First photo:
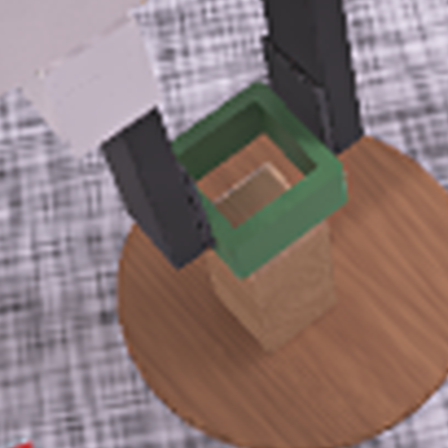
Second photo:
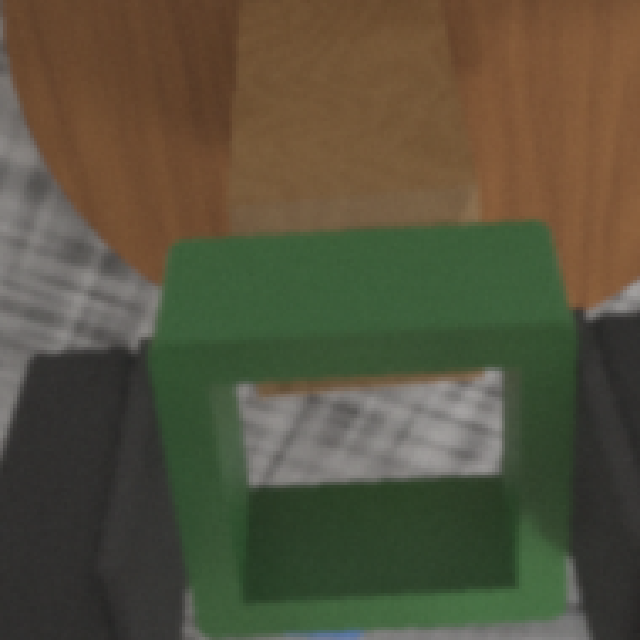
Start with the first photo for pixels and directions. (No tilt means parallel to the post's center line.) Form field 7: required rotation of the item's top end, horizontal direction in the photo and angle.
Right, 2°

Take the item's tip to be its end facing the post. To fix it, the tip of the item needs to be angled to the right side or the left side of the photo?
It needs to be angled to the left side.

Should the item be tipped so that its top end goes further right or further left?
right
